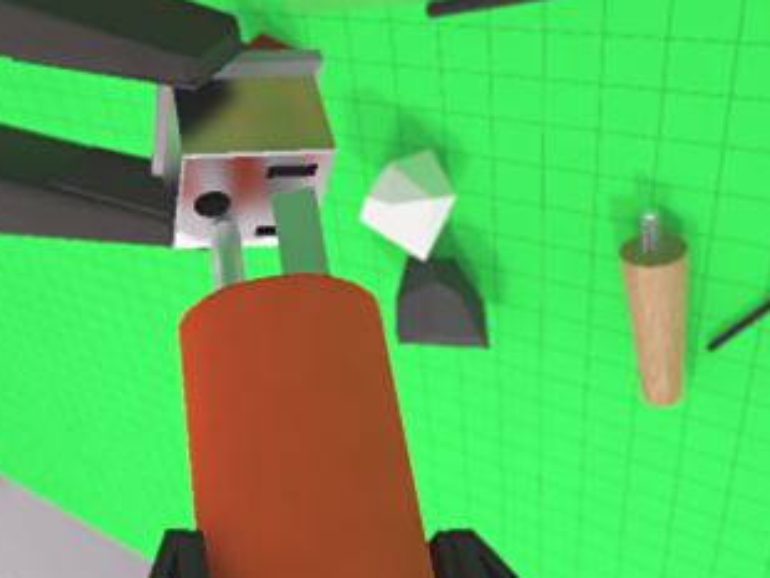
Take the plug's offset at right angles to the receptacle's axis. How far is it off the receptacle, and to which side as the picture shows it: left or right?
1 mm to the right

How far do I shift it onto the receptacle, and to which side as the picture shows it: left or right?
1 mm to the left

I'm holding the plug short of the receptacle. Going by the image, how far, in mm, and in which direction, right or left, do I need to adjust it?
1 mm, left

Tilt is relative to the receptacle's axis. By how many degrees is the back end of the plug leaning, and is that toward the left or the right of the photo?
4°, toward the left.

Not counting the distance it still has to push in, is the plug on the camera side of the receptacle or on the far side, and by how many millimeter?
On the far side, 3 mm.

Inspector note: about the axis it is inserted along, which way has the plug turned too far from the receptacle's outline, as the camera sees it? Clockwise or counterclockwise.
counterclockwise

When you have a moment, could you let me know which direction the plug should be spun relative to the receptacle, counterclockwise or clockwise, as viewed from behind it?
Clockwise

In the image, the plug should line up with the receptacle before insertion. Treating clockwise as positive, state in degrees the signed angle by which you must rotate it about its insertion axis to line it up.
+16°

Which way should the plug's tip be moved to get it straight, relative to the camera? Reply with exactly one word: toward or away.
away

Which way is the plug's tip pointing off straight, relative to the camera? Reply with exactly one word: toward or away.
toward
